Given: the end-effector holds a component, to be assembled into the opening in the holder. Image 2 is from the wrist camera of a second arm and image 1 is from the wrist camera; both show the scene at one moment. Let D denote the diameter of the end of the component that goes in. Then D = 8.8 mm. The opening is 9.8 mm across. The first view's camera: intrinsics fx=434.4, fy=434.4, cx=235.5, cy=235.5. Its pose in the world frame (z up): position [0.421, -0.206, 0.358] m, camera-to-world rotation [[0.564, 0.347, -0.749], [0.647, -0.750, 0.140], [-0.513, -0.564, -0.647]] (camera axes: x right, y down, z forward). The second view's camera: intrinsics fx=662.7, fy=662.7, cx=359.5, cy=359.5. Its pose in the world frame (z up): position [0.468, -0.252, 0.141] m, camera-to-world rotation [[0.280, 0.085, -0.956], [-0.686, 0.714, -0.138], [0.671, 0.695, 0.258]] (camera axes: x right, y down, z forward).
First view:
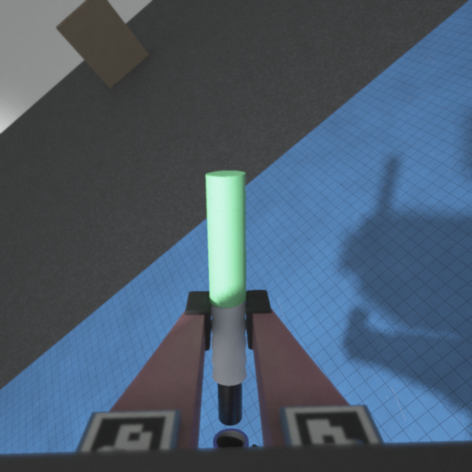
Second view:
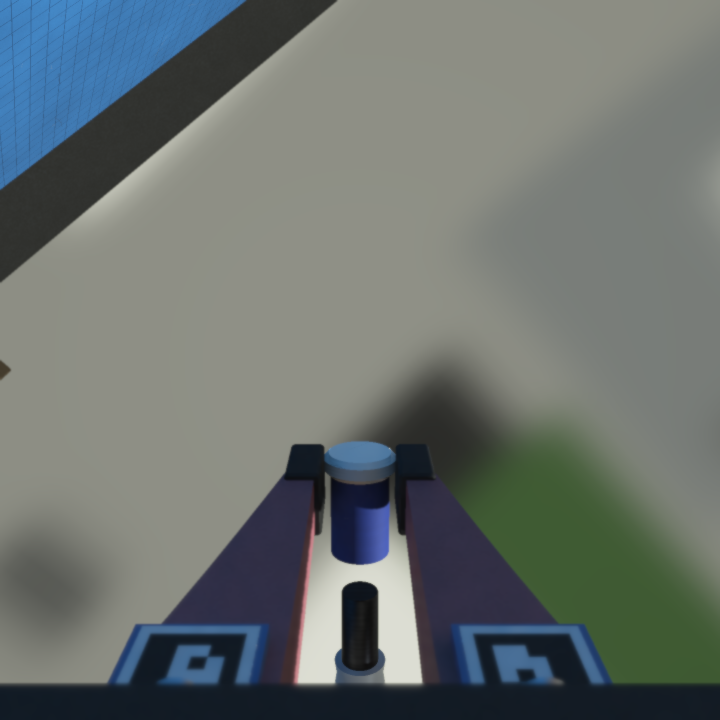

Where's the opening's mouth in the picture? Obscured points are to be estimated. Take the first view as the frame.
(230, 441)
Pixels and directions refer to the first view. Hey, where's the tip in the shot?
(230, 417)
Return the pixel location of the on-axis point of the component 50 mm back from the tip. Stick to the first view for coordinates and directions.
(228, 292)
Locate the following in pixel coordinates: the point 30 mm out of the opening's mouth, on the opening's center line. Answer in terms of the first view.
(229, 371)
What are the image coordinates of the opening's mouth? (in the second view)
(360, 550)
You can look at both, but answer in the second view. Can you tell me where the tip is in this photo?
(360, 590)
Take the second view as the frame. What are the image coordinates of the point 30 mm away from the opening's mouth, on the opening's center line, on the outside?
(360, 664)
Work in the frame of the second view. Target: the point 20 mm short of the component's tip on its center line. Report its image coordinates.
(360, 665)
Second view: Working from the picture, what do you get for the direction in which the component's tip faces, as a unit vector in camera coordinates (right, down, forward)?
[0.00, -0.98, -0.21]
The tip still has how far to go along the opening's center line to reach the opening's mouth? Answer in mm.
10.4 mm
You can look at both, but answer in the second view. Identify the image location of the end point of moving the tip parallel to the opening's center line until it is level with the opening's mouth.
(360, 550)
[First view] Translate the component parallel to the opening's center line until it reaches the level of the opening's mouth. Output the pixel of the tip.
(230, 441)
